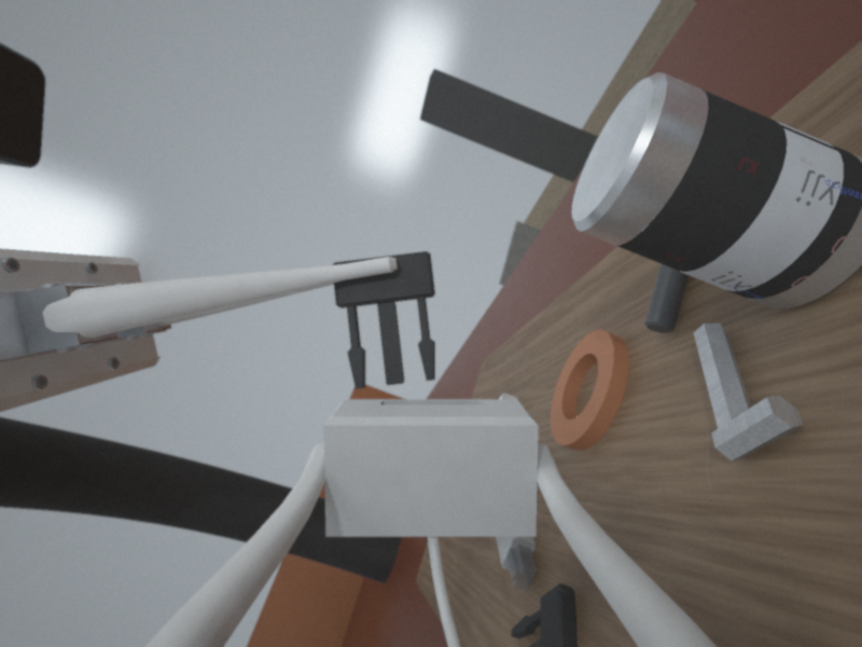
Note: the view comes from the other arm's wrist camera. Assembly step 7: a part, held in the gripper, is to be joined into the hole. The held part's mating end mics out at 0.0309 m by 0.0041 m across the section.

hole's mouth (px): (431, 402)
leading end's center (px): (395, 384)
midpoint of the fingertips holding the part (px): (398, 264)
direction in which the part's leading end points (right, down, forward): [0.12, 0.99, -0.05]
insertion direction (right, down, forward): [0.00, 1.00, 0.09]
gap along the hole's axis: 2.0 mm
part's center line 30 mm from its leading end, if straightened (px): (395, 297)
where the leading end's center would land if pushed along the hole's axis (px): (395, 389)
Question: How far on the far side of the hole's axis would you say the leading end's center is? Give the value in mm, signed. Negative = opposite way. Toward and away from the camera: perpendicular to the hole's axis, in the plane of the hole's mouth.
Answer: 17.6
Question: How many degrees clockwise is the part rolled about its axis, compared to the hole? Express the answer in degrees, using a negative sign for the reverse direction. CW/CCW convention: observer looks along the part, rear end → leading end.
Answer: 1
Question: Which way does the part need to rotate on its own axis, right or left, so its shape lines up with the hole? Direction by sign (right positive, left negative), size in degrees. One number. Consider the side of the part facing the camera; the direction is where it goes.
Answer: 1
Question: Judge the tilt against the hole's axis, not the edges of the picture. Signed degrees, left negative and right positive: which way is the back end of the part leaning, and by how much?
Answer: -6°
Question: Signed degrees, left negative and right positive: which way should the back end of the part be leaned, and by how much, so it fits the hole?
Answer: +6°
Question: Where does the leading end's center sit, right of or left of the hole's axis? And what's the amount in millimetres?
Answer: left, 11.8 mm
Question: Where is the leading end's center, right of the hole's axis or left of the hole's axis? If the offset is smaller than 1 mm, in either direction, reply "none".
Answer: left
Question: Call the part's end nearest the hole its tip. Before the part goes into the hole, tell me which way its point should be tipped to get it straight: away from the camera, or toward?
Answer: Away
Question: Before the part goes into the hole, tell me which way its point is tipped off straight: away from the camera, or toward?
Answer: Toward
